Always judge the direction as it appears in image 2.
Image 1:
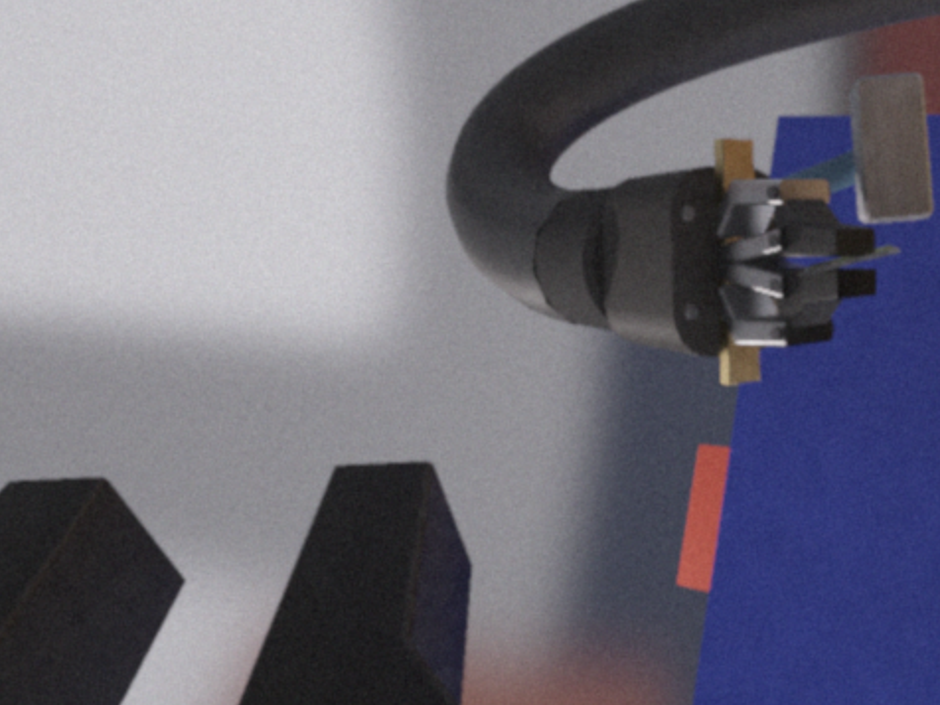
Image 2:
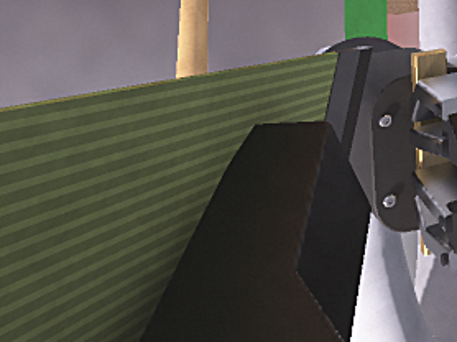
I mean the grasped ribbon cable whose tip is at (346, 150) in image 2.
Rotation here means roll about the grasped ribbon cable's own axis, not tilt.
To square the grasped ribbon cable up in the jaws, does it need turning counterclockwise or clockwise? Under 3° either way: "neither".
counterclockwise
